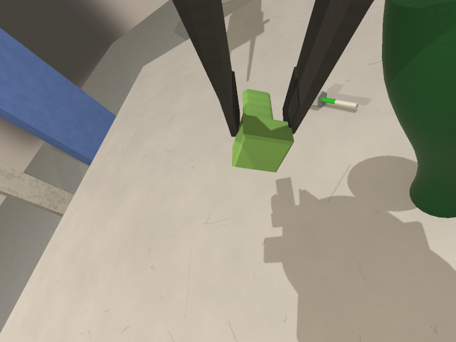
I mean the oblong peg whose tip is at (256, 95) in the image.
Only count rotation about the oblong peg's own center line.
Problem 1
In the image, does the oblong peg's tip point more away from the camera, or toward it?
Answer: Away
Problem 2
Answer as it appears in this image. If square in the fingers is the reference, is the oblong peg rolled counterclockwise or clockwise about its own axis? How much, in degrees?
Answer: 17° clockwise
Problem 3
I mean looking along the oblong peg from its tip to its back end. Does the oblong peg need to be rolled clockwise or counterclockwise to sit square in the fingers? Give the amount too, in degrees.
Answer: 17° clockwise
